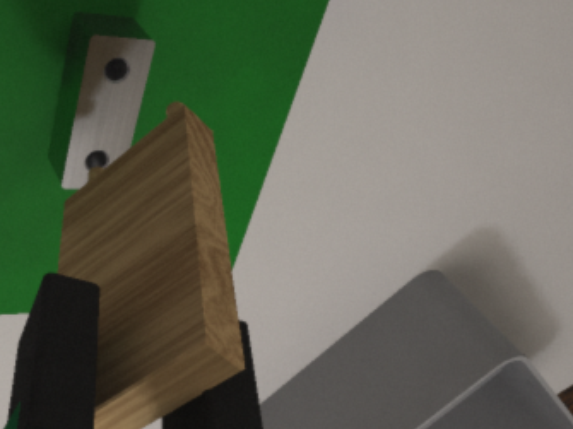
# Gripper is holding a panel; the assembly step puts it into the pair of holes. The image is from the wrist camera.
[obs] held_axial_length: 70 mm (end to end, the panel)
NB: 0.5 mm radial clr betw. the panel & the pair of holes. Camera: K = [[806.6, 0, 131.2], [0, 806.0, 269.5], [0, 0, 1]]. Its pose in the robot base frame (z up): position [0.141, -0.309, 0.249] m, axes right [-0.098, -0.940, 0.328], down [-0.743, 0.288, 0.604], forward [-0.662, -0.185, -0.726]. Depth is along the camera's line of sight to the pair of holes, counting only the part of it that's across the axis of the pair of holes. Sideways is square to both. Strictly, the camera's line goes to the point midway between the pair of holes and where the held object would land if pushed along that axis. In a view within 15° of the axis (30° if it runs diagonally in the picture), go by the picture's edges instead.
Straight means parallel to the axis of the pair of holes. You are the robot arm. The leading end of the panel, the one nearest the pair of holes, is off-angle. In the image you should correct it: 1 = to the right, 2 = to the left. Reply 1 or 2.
2
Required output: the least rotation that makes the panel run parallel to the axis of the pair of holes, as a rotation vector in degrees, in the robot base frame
[19, 0, 0]
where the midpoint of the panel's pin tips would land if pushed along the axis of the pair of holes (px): (111, 106)
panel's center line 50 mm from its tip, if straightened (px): (237, 290)
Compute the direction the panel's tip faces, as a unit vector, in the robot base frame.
[0.01, -0.33, -0.94]
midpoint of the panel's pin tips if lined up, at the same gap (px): (130, 154)
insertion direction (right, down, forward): [-0.33, -0.60, 0.73]
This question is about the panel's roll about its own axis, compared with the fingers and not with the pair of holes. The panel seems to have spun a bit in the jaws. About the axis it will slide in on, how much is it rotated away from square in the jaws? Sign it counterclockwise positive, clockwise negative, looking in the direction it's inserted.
-27°
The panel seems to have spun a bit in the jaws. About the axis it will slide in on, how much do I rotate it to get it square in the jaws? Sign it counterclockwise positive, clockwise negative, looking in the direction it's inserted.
27°
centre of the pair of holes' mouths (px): (106, 117)
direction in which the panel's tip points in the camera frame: [0.00, -0.67, 0.74]
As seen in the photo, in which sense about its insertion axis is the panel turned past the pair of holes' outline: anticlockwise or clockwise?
clockwise
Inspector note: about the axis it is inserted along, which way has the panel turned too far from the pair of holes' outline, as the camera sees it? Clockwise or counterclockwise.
clockwise
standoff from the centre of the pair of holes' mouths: 16.5 mm
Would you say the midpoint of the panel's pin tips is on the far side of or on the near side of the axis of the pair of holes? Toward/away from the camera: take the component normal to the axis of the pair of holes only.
near side
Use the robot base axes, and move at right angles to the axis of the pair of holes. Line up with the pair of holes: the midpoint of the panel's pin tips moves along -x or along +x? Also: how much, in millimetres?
-x, 2.6 mm
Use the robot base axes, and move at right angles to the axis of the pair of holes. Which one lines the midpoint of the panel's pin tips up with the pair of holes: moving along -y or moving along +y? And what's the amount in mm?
+y, 1.5 mm
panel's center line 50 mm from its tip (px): (137, 311)
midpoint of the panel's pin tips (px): (135, 142)
